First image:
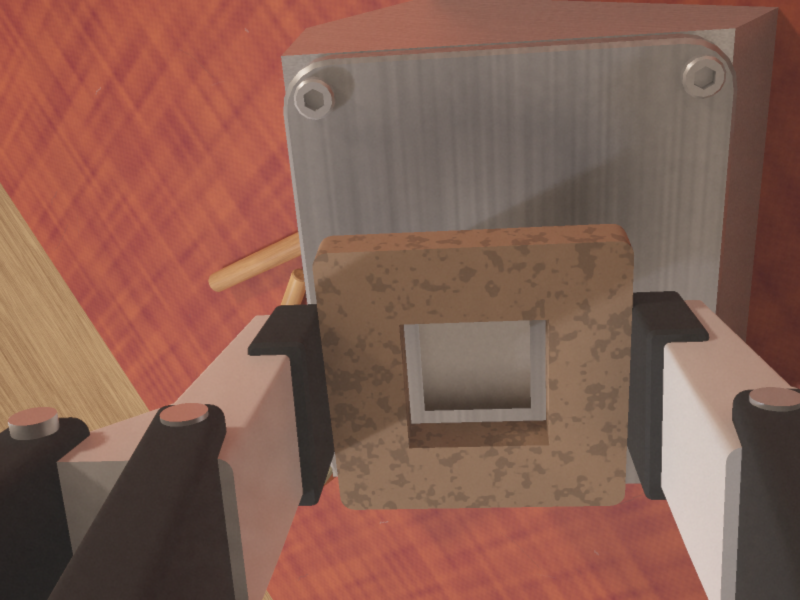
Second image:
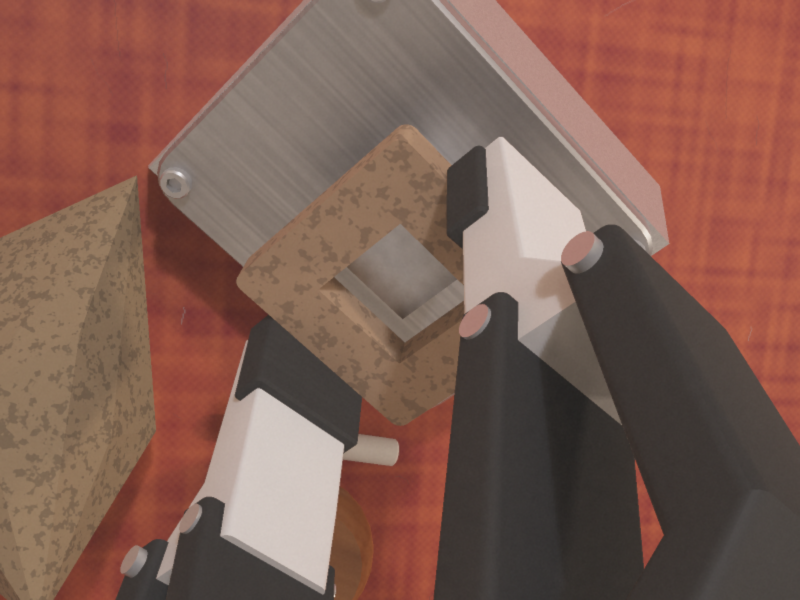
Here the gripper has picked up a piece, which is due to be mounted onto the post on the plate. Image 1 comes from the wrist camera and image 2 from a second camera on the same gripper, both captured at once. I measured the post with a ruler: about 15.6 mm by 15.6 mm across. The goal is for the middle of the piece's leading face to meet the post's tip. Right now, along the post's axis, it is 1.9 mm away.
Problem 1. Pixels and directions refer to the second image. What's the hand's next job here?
It's lined up and straight, so guide it straight on.
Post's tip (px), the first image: (475, 363)
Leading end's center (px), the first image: (475, 363)
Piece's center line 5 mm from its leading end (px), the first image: (476, 381)
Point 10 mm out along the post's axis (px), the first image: (476, 400)
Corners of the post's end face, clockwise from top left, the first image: (418, 316), (529, 313), (530, 408), (424, 411)
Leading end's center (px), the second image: (405, 277)
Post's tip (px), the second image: (403, 266)
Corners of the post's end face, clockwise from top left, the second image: (340, 261), (403, 210), (466, 272), (402, 319)
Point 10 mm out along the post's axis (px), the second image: (393, 298)
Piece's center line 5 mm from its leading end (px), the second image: (401, 292)
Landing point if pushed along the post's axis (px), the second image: (407, 271)
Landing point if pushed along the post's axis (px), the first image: (475, 356)
